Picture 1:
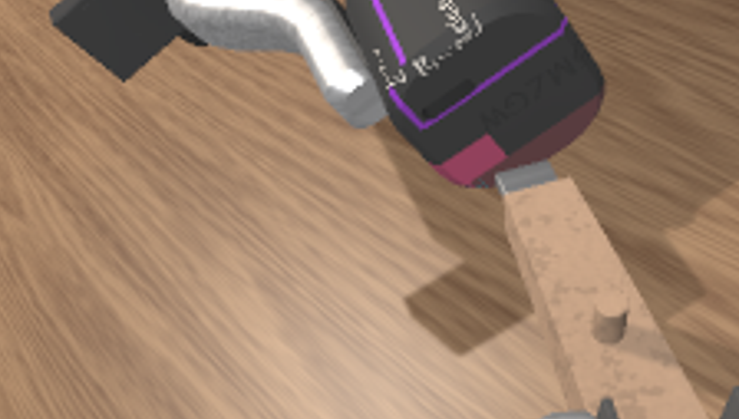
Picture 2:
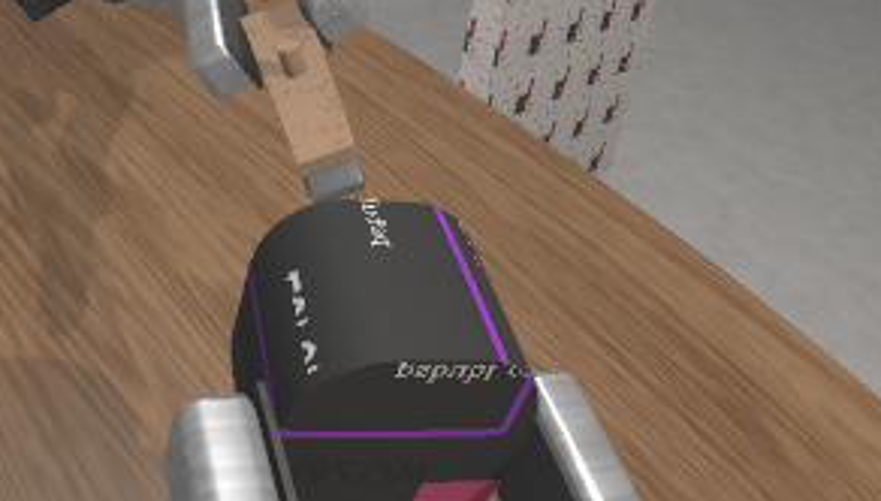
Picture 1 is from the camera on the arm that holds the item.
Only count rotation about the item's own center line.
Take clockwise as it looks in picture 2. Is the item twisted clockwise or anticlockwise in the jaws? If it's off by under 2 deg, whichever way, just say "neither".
clockwise
